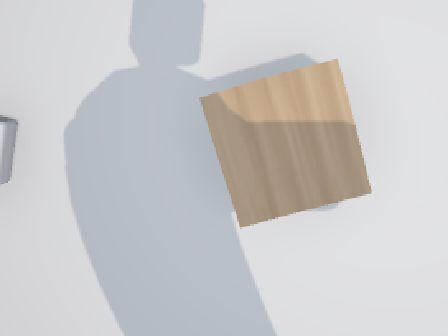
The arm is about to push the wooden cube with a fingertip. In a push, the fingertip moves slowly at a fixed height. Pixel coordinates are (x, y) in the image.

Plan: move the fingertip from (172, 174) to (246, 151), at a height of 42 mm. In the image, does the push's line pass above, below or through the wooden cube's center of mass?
Through it

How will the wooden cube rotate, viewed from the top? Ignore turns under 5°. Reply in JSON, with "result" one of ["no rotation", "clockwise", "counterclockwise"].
{"result": "no rotation"}
